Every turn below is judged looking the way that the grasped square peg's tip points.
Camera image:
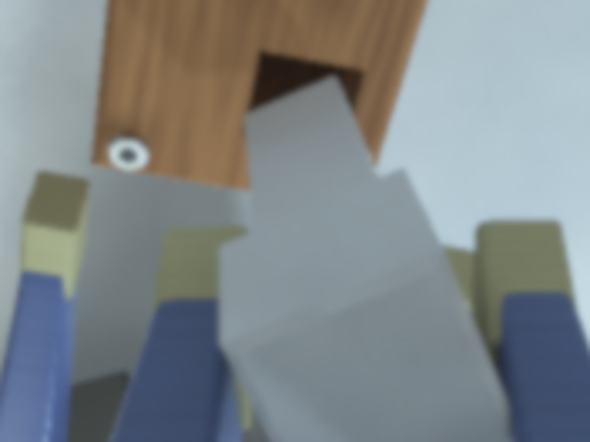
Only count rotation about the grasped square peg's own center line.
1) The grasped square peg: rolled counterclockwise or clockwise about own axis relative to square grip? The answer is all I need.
Counterclockwise
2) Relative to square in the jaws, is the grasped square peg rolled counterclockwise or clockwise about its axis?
Counterclockwise
